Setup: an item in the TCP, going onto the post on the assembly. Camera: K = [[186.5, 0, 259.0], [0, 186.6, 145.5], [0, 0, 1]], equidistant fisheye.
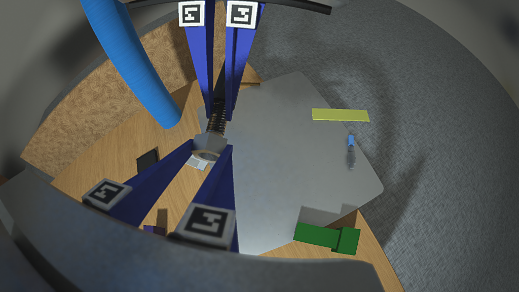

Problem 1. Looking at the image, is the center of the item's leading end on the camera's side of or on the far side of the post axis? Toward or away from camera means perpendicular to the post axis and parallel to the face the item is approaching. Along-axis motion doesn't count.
Camera's side

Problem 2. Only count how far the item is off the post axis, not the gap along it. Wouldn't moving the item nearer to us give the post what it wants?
No
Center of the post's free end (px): (214, 135)
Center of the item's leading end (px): (212, 140)
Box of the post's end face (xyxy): [205, 131, 222, 139]
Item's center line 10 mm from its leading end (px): (209, 152)
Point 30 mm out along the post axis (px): (206, 171)
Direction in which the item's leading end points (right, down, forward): [0.12, -0.90, 0.41]

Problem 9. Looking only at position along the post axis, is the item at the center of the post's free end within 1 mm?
No
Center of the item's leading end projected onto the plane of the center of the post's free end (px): (214, 133)
